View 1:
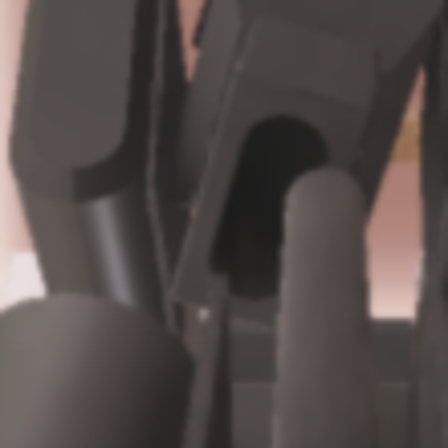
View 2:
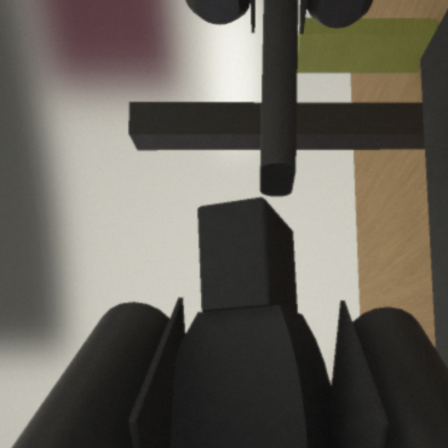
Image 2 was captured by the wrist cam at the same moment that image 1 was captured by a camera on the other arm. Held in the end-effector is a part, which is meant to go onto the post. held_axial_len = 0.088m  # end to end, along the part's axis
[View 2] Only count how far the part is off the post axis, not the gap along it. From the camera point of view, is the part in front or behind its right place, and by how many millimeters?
Behind, 1 mm

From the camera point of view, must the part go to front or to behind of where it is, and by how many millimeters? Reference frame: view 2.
To front, 1 mm

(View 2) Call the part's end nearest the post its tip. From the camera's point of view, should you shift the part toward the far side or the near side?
The near side

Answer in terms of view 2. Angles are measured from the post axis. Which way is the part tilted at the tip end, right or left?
Left

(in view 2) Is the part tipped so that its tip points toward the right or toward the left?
Its tip points toward the left.

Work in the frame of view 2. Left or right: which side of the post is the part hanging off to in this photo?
left
